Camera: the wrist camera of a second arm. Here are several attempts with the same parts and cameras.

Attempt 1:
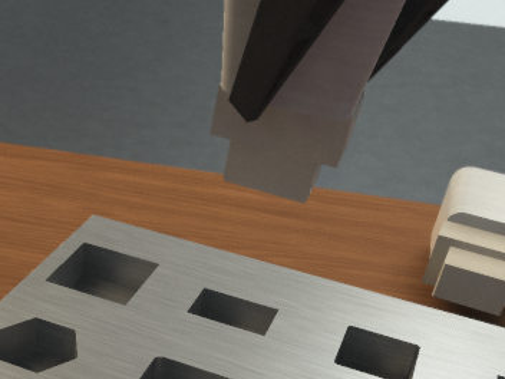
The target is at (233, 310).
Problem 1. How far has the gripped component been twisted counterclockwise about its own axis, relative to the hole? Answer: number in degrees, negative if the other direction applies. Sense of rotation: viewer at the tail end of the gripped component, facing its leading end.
+2
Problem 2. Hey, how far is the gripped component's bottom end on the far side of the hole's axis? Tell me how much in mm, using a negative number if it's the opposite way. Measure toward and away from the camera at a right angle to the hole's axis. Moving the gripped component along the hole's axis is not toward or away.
-5
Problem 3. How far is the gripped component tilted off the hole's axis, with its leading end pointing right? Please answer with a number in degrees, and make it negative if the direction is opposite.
-3
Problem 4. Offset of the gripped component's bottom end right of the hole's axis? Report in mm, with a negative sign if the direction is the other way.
+4
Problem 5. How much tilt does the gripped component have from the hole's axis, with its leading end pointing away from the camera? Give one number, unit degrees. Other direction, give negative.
+2
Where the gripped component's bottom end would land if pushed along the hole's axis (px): (241, 320)

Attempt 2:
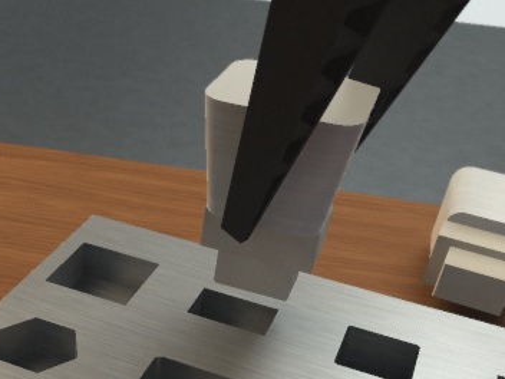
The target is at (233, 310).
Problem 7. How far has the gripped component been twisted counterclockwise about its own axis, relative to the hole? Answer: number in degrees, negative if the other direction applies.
+2
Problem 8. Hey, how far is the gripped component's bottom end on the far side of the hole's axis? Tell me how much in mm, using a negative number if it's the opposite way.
+5
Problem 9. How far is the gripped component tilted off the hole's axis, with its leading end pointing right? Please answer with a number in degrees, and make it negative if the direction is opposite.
0
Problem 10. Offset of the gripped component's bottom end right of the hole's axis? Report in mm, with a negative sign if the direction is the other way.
+6
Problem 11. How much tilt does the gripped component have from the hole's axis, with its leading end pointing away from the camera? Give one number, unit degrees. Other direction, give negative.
0
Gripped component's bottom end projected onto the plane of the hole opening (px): (250, 306)

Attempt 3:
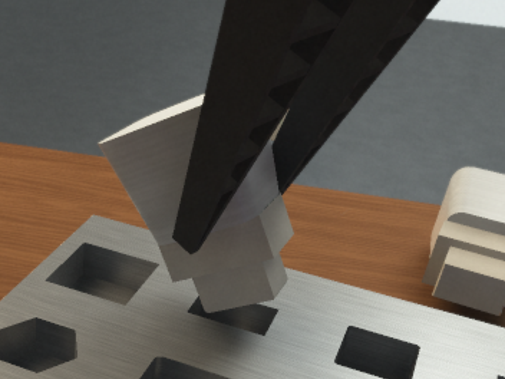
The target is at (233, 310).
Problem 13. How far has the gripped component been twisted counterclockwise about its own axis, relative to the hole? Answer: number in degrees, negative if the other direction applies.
-1
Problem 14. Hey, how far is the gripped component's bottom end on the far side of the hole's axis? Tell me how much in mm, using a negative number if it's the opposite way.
-3
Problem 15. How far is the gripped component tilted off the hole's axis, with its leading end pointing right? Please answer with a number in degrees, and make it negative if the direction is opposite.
+29
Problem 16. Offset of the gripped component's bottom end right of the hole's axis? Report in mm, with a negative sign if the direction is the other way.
+4
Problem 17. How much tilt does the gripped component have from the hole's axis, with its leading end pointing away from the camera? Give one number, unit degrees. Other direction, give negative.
-12
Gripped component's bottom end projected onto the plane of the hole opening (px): (243, 316)

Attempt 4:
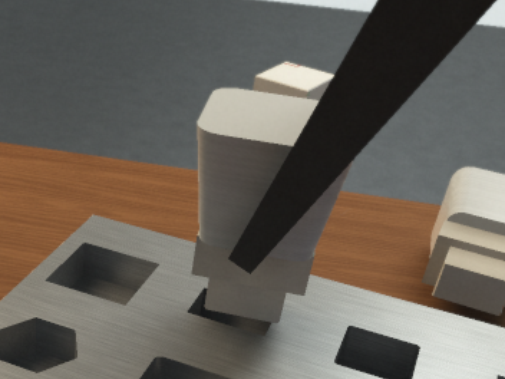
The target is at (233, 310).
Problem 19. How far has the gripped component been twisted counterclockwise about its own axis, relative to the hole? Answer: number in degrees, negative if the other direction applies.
+10
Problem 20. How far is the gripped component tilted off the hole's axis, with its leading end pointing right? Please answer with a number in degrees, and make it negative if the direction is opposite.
0
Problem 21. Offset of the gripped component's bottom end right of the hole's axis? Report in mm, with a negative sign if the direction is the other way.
+3
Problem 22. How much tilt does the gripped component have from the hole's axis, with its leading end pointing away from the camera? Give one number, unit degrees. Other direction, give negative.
-1
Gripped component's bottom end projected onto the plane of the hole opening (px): (242, 312)

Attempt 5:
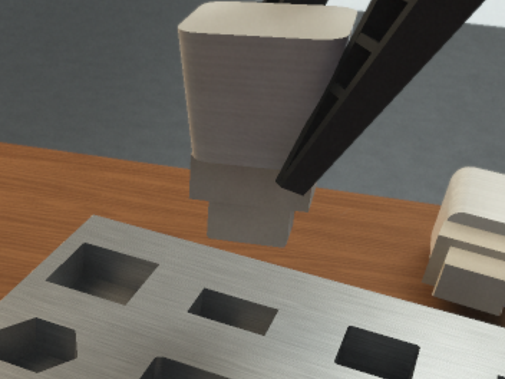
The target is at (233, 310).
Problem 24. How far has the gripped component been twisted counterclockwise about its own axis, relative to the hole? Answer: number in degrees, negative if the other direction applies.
+6
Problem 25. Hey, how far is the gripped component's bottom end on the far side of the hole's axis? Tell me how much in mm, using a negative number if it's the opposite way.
+4
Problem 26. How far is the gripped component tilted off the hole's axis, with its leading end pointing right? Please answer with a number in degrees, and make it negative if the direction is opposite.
+5
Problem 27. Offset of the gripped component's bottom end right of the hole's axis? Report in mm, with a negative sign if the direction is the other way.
+1
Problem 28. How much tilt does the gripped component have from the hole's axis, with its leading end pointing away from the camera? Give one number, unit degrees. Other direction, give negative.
-2
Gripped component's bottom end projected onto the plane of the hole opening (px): (236, 305)

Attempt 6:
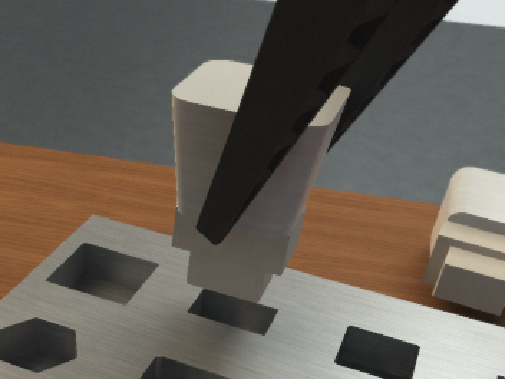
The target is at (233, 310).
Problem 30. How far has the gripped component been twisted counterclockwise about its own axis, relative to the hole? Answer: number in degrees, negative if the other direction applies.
+1
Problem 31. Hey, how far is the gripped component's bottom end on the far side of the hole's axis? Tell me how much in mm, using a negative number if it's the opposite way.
+1
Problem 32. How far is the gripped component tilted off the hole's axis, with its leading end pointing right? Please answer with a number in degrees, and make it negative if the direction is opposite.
0
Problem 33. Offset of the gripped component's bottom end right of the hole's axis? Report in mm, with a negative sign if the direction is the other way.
-3
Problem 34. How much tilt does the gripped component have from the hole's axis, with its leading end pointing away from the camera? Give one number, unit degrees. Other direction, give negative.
0
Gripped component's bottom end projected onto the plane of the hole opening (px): (224, 307)

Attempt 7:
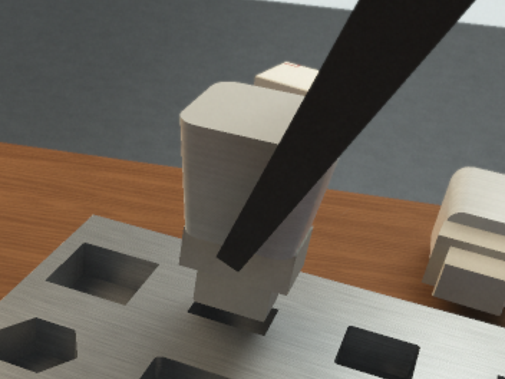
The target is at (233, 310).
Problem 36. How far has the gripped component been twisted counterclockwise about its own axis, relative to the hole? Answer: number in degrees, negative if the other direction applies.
0
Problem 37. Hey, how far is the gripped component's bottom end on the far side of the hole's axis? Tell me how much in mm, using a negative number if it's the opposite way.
0
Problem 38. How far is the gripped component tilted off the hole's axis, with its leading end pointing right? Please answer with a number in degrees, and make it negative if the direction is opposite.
0
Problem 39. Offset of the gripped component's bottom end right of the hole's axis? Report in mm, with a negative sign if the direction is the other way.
0
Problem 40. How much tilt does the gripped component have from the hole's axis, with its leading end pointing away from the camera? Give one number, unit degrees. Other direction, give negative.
0
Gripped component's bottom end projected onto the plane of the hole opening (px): (233, 310)

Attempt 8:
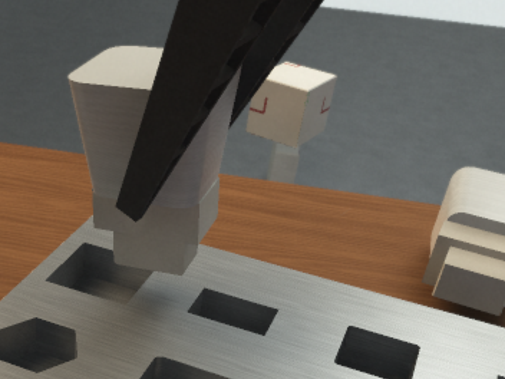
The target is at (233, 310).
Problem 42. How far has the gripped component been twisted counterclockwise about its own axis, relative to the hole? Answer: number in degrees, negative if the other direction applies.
+2
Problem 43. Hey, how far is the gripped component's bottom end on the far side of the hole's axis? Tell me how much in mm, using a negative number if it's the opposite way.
+9
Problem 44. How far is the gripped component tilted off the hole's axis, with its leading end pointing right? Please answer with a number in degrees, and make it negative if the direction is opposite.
+5
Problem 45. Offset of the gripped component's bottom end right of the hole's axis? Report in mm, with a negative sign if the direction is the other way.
-30
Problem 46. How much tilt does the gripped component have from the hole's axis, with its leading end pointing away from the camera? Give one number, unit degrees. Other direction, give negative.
-1
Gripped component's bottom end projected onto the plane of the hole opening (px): (153, 285)
